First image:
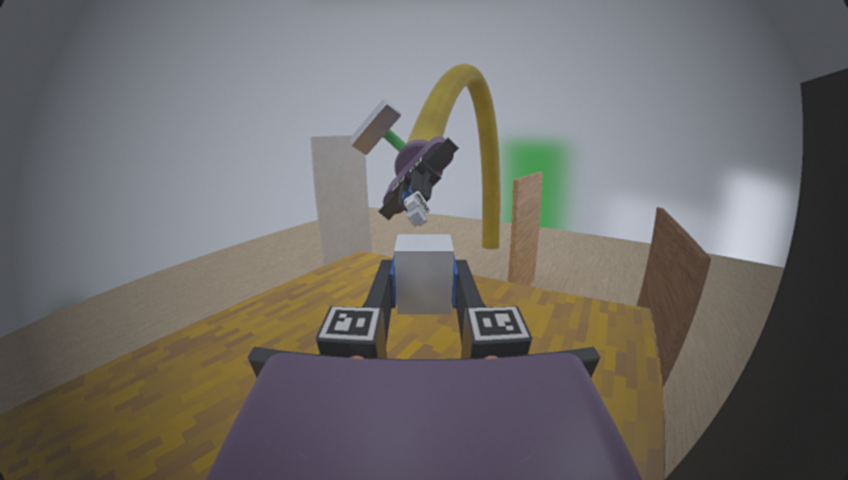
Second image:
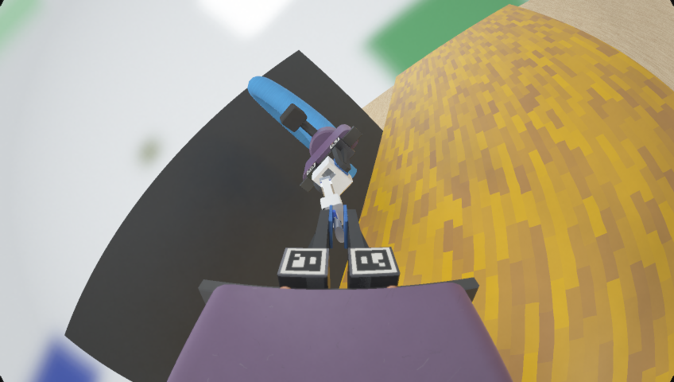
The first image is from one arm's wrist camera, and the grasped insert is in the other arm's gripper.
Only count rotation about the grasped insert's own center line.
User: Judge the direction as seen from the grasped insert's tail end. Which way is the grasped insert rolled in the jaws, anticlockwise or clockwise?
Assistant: Anticlockwise

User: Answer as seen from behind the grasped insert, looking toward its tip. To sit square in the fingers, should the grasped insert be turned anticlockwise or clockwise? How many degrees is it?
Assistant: Clockwise, 13 degrees

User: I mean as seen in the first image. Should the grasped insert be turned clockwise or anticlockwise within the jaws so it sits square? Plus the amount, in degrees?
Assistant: Anticlockwise, 13 degrees
